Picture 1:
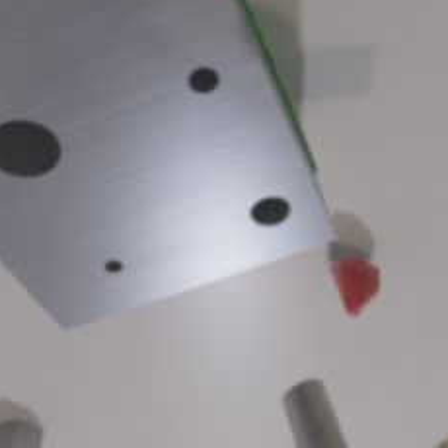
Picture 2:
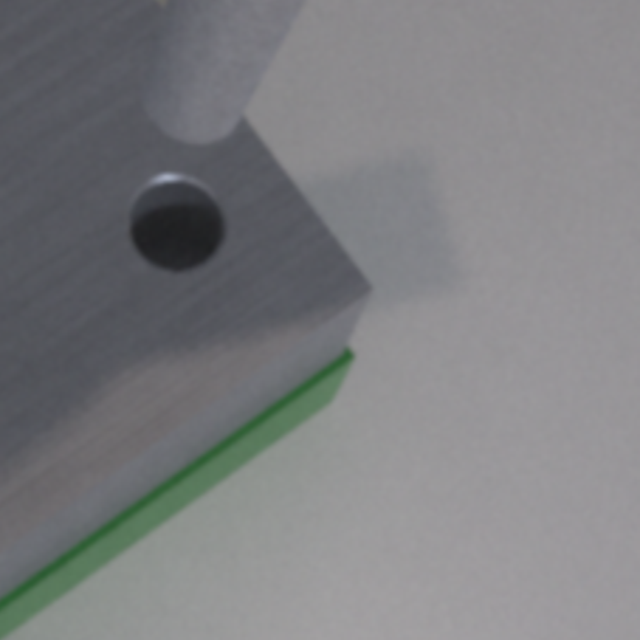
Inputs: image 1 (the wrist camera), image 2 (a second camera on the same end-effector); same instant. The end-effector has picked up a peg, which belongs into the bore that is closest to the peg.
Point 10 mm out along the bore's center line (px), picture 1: (279, 253)
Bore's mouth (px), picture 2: (176, 223)
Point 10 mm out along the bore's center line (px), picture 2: (178, 176)
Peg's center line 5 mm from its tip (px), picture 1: (316, 430)
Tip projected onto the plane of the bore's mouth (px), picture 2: (182, 263)
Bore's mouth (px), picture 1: (270, 211)
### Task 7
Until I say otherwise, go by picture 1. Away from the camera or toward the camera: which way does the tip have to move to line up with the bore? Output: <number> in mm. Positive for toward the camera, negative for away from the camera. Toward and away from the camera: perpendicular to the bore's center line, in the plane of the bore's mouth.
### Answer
3.8
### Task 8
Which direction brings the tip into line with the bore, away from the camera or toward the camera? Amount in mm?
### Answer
Toward, 3.8 mm
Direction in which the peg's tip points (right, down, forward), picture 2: [-0.30, 0.09, 0.95]
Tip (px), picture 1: (302, 391)
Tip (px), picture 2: (191, 92)
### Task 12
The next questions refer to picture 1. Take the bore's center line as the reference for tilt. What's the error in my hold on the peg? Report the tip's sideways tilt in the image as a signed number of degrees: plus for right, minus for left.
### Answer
-10.1°
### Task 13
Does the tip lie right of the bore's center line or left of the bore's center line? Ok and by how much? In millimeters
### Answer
Left, 1.2 mm
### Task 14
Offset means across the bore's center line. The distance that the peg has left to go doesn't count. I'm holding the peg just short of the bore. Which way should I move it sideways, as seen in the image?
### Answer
Right.
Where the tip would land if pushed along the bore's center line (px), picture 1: (268, 223)
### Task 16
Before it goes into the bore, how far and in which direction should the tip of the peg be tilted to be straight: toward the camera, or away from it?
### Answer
5.1° away from the camera
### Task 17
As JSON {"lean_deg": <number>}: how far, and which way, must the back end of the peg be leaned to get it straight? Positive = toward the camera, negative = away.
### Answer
{"lean_deg": 5.1}
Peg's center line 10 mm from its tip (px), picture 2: (227, 13)
